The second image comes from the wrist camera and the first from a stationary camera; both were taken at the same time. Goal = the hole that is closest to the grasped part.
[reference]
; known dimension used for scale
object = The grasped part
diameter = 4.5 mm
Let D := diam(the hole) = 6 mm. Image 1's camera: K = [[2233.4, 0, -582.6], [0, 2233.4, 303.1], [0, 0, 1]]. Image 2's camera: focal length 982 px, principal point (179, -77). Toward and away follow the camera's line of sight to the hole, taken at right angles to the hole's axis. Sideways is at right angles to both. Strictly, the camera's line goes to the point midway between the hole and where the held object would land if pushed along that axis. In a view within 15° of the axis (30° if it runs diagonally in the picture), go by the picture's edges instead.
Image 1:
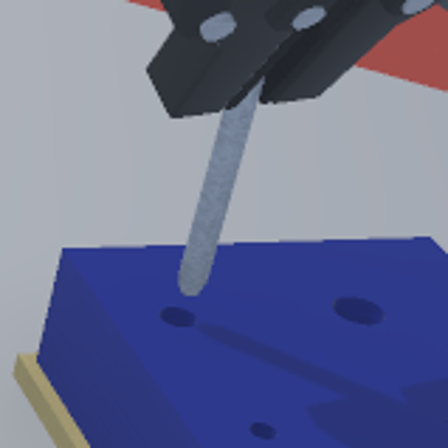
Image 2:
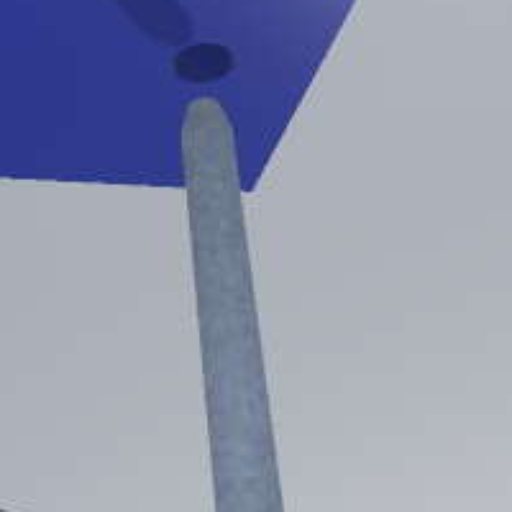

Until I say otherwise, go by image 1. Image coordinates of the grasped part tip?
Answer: (188, 291)

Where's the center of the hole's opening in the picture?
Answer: (178, 317)

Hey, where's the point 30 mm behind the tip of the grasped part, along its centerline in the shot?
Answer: (234, 127)

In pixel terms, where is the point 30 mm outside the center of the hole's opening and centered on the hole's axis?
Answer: (222, 155)

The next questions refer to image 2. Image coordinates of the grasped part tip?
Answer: (203, 106)

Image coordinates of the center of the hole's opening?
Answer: (203, 63)

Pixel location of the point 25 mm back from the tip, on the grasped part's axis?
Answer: (236, 397)

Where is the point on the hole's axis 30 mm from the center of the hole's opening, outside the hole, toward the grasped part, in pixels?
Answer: (242, 398)

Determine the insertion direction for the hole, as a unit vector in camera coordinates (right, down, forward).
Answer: [-0.08, -0.70, 0.71]

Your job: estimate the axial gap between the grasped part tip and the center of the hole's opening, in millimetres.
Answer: 5.1 mm

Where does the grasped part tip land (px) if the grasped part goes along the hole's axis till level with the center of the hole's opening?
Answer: (198, 61)

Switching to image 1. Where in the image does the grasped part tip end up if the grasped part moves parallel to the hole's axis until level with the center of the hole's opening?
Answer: (181, 317)

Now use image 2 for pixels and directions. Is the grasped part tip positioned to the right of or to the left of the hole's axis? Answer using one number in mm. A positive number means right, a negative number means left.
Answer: -0.4
